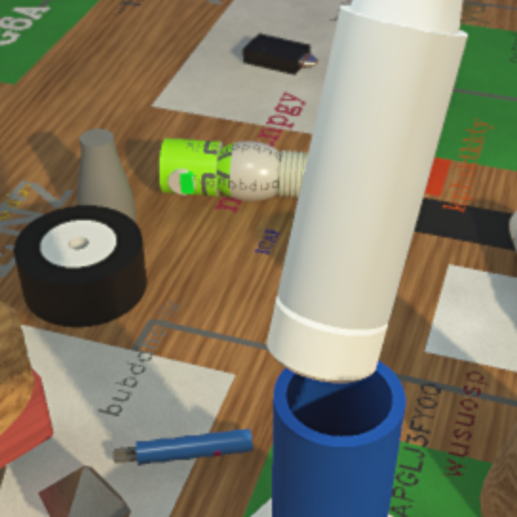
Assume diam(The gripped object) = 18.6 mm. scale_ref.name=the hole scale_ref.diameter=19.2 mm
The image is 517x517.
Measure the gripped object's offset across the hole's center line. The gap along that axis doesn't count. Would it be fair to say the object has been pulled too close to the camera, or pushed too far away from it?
pulled

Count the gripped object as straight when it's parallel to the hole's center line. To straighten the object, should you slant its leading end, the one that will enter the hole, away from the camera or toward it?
away

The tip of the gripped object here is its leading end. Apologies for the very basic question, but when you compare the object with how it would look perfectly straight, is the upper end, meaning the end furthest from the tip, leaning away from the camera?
Yes

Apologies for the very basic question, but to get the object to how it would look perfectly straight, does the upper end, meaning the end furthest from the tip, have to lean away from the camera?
No

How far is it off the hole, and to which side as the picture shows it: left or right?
4 mm to the left

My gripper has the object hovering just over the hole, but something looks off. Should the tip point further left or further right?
Further right.
